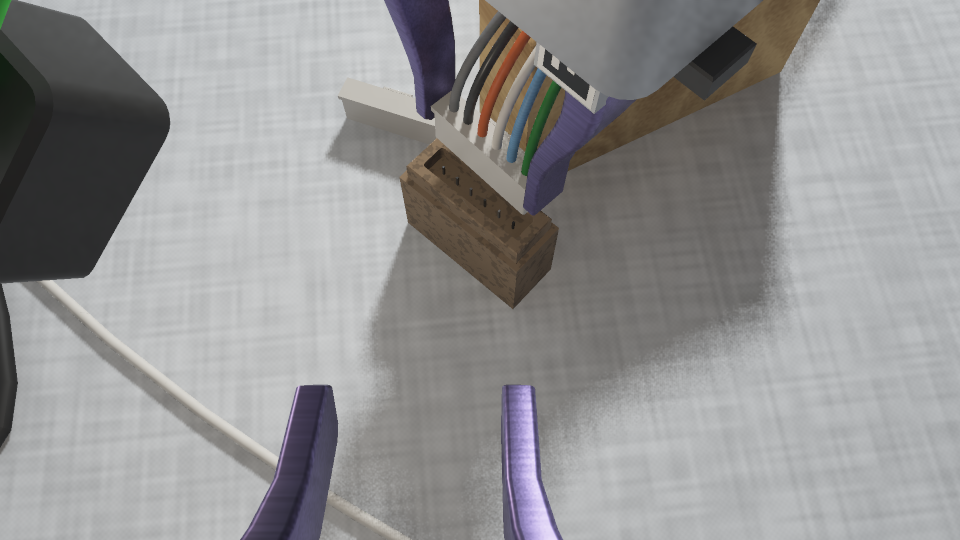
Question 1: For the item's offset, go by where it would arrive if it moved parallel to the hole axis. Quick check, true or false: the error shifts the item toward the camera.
False

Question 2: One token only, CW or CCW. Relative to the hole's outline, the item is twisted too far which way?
CW

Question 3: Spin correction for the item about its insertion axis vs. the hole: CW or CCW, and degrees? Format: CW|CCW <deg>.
CCW 4.1

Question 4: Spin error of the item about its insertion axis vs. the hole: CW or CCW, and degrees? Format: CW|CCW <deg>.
CW 4.1

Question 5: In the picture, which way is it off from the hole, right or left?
right

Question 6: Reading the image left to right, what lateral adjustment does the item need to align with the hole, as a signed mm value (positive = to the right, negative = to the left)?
-3 mm

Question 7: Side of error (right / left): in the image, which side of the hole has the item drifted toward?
Right

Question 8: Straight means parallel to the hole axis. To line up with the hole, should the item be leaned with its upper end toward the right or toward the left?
Its upper end should be leaned toward the left.

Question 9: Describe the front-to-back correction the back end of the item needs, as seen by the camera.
Leaning toward the camera
